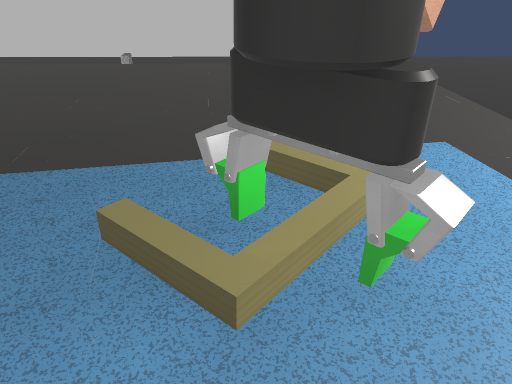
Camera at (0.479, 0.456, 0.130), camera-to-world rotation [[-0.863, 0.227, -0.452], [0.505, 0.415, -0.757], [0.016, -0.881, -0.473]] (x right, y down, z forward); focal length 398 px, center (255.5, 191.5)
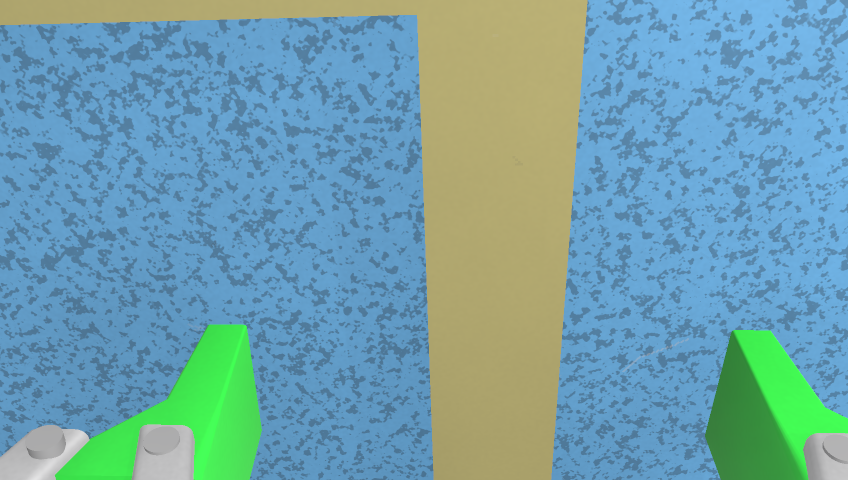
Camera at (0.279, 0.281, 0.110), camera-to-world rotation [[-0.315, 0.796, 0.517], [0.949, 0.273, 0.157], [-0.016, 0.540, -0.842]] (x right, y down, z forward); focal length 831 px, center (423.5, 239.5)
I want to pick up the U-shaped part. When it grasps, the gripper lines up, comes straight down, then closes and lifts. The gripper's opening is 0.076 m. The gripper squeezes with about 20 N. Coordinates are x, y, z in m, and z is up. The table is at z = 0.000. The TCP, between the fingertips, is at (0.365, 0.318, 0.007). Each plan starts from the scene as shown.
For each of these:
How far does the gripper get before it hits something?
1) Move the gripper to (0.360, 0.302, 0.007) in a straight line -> All the way
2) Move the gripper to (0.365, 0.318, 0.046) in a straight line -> All the way
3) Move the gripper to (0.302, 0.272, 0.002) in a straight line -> About 0.052 m
